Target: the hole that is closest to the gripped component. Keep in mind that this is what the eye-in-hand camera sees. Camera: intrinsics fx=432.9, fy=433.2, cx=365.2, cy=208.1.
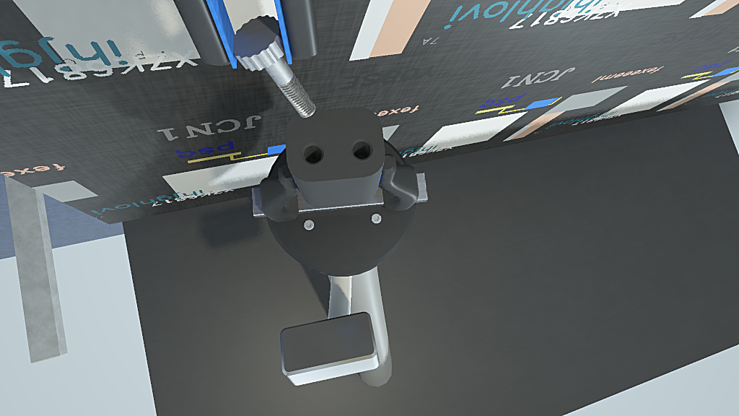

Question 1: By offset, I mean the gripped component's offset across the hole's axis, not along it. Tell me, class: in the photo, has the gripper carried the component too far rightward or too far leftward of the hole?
It has carried it too far rightward.
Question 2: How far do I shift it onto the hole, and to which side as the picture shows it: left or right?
1.6 mm to the left
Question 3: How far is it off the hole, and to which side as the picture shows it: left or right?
1.6 mm to the right
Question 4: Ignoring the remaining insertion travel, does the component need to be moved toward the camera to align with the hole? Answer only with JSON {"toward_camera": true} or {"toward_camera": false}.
{"toward_camera": true}
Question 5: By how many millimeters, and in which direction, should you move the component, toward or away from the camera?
2.5 mm toward the camera
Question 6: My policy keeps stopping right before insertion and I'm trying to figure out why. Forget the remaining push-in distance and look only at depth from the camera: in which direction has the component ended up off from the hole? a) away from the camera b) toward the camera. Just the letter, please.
a
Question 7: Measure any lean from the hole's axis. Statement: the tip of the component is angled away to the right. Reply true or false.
true
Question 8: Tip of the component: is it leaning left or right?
Right.
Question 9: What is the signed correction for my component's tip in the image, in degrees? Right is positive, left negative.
-15.9°
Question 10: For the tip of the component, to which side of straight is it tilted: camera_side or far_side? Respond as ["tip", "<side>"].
["tip", "camera_side"]
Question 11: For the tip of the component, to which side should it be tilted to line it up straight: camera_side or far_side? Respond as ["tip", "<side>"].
["tip", "far_side"]
